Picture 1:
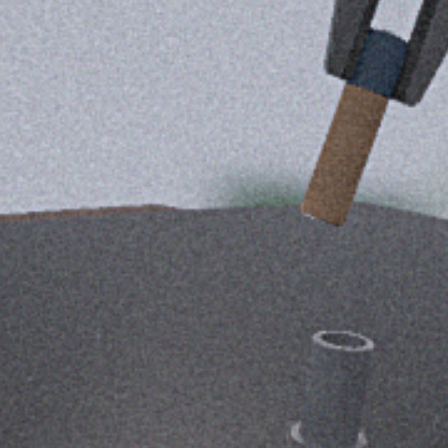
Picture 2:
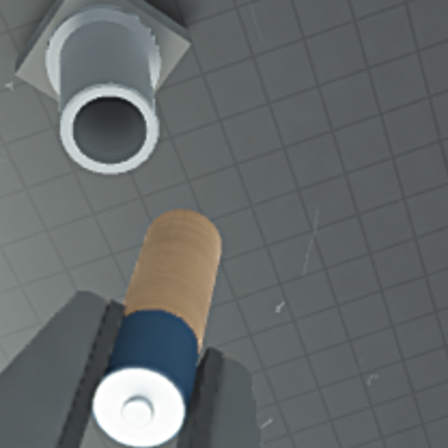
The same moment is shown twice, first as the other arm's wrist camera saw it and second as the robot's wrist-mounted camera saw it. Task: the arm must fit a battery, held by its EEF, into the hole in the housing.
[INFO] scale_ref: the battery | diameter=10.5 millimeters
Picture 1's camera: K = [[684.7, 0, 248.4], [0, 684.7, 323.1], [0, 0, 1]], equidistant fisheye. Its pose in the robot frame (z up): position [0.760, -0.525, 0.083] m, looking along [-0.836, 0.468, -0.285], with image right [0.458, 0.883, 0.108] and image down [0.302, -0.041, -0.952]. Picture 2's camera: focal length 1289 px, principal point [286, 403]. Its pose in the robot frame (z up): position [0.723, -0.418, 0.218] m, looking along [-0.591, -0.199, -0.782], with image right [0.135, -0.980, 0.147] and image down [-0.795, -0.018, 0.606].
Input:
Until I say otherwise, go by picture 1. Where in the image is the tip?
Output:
[321, 219]
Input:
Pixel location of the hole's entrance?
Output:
[343, 339]
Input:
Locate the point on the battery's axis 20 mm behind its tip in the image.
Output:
[351, 135]
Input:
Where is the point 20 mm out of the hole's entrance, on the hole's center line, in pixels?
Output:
[356, 257]
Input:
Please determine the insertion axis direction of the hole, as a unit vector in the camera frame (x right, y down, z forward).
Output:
[-0.11, 0.95, 0.29]
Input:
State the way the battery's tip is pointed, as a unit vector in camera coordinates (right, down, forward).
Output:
[-0.33, 0.91, 0.26]
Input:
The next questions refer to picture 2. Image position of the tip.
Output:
[183, 243]
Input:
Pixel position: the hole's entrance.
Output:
[109, 130]
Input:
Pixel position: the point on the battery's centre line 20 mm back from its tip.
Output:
[165, 309]
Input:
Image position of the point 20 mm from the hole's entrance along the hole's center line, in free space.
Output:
[115, 193]
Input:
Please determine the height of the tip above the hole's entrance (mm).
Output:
28.0
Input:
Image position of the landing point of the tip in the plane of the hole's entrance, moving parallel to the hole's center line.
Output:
[168, 151]
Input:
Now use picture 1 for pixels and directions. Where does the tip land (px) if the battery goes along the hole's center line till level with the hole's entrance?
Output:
[305, 337]
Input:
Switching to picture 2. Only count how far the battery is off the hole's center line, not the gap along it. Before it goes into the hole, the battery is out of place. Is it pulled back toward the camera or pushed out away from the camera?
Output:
Pushed out
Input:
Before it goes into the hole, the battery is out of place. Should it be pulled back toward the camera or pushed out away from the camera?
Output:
Pulled back
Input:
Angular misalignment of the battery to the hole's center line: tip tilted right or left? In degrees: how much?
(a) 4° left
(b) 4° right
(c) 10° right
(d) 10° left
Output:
c
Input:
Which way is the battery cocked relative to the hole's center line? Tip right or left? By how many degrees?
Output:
10° right
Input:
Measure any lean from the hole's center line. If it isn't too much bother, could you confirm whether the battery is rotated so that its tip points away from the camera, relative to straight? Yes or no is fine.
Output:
Yes
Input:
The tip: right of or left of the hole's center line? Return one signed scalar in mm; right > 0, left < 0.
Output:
8.4
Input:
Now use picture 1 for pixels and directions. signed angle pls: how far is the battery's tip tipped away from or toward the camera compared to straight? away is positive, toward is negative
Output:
-2°
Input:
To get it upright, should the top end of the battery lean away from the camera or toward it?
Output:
toward
